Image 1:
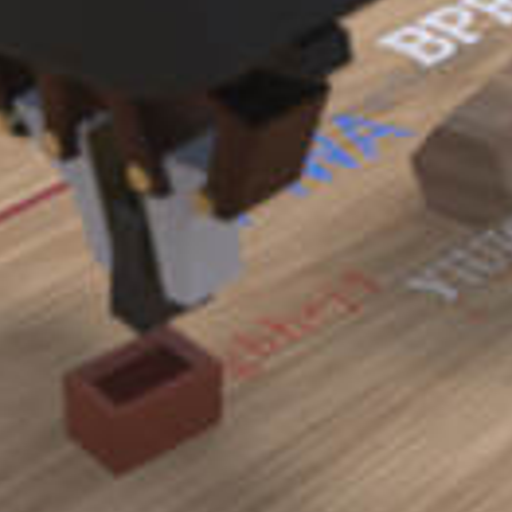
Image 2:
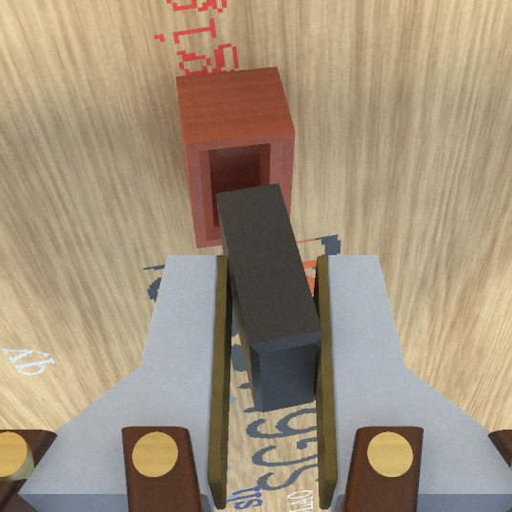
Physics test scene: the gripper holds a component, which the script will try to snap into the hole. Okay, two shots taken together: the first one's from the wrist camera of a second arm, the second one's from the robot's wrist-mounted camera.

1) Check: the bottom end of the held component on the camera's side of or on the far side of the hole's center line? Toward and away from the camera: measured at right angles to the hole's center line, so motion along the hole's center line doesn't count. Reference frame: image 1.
far side
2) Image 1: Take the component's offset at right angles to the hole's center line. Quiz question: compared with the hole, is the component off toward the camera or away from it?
Away from it
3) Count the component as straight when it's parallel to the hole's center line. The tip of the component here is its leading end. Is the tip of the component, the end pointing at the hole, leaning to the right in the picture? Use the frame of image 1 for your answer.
No
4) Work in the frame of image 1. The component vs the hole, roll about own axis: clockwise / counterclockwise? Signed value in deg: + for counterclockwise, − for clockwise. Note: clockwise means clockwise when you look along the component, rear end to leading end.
2
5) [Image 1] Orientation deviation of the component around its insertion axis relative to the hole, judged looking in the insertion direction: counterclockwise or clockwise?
counterclockwise
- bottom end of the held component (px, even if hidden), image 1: (162, 310)
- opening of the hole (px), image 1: (142, 367)
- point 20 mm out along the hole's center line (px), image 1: (140, 274)
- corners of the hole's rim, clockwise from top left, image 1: (87, 375), (165, 336), (196, 360), (119, 399)
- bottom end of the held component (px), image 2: (249, 224)
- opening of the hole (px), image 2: (242, 194)
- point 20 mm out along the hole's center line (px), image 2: (264, 305)
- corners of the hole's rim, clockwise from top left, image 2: (209, 157), (272, 150), (270, 227), (215, 233)
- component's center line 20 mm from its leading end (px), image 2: (280, 349)
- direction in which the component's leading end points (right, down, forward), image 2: [-0.21, -0.77, 0.60]
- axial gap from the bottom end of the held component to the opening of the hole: 9.8 mm
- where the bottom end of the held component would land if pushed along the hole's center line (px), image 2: (238, 172)
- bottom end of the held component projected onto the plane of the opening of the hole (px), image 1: (162, 355)
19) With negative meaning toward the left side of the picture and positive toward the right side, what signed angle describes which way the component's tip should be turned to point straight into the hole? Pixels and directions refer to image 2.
+2°
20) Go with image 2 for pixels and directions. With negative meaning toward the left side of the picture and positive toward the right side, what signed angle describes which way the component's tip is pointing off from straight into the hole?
-2°
